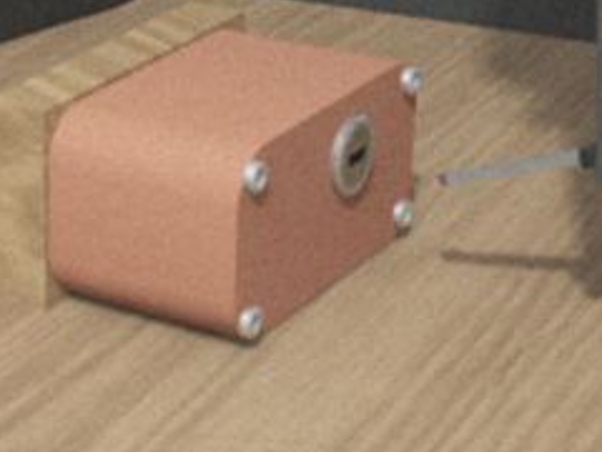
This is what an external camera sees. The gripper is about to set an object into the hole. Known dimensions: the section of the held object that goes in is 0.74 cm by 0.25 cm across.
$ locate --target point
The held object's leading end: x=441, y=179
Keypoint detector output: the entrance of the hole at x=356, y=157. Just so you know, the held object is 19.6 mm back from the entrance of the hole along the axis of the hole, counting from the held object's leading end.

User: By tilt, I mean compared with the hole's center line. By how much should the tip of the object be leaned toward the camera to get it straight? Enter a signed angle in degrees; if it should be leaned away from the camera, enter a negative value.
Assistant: 8°
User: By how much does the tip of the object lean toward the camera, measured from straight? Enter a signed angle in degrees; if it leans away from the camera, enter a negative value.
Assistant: -8°
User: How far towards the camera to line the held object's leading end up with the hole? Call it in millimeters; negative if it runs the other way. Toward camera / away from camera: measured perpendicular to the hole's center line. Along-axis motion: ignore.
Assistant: 0.2
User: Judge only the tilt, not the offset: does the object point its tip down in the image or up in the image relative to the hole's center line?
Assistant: down
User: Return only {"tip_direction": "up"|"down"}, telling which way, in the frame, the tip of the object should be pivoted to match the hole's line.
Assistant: {"tip_direction": "up"}
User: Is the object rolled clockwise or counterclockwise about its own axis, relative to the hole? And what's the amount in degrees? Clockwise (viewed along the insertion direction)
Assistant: Unclear from this view: probably between 15° clockwise and 19° counterclockwise. I'd look again from closer, or from another side.
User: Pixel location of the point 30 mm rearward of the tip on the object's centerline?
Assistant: x=576, y=156
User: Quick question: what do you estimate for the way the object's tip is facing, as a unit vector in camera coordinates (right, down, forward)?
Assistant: [-0.72, 0.14, 0.68]
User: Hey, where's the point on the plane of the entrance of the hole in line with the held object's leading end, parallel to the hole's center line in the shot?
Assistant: x=356, y=161
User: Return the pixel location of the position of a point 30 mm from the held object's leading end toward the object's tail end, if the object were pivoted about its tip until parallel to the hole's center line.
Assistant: x=580, y=209
